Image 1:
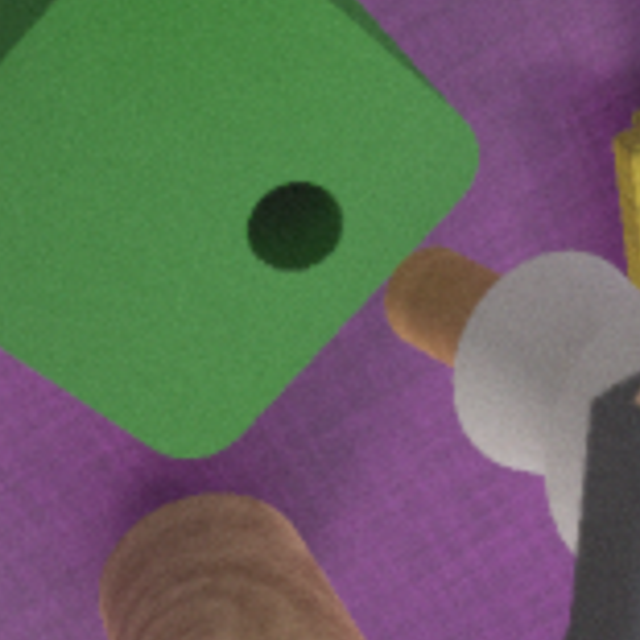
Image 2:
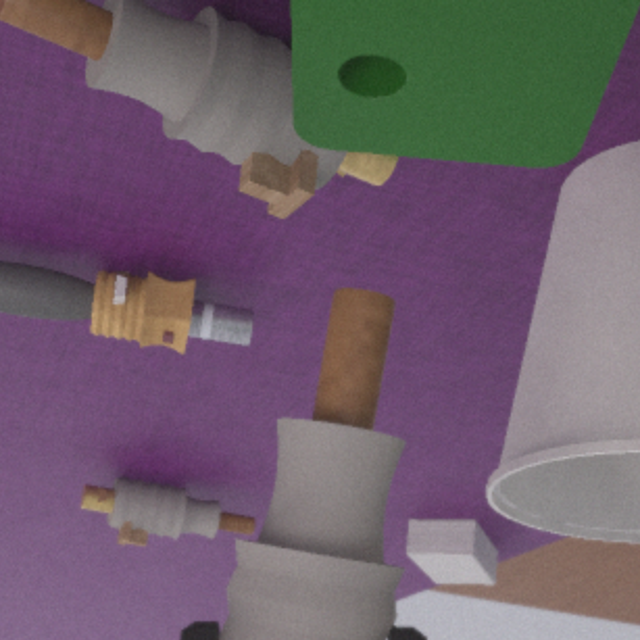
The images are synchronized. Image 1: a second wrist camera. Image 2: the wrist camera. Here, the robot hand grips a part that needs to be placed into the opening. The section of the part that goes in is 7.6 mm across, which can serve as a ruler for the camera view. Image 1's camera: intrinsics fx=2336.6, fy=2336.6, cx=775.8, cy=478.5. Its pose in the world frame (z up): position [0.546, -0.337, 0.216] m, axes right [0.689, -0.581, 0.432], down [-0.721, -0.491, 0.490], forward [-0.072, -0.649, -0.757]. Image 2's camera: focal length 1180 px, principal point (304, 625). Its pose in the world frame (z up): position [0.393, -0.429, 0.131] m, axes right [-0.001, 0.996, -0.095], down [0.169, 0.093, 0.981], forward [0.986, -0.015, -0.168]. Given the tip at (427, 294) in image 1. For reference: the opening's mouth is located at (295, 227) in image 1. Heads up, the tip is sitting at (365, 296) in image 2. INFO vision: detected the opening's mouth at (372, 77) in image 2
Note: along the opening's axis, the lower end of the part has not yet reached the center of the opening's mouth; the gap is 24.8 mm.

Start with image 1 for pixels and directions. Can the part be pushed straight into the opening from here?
Not yet. Swing the part's tail end 13.6 deg left and 5.4 deg down in the image, pivoting on its tip. Move the part 3 mm left and 5 mm down in the image. Then guide it straight in.

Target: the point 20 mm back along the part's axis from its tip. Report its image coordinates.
(582, 378)

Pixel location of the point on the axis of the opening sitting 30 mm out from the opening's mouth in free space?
(409, 395)

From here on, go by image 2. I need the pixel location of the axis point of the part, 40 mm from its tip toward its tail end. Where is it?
(308, 624)

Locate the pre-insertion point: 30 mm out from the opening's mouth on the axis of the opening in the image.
(350, 314)

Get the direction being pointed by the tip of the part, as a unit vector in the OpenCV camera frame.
[0.17, -0.98, -0.08]

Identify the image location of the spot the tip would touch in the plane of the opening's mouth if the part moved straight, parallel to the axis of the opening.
(382, 108)

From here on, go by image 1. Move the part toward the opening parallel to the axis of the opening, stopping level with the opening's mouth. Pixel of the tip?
(330, 164)
